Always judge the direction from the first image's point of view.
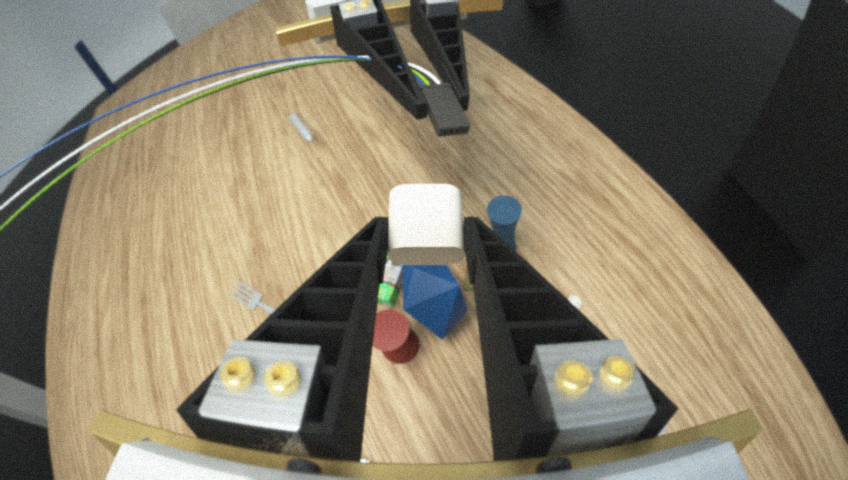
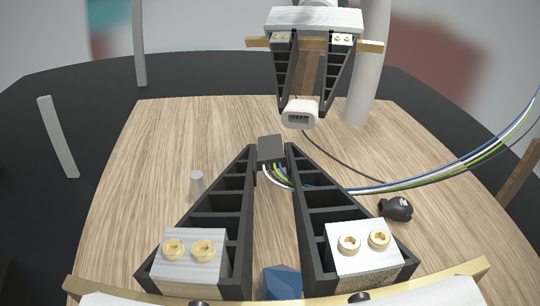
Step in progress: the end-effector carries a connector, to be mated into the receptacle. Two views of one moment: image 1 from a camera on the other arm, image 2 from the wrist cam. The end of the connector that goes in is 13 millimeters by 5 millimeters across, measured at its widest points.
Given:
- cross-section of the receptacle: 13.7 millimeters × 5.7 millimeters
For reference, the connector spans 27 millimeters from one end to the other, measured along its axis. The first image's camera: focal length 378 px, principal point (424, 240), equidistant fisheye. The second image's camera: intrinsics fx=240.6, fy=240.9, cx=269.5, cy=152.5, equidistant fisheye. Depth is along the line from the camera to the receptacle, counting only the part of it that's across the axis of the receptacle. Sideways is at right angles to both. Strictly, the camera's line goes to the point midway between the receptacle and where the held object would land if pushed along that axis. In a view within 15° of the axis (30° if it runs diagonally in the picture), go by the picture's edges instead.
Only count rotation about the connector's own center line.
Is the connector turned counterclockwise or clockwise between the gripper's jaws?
Clockwise
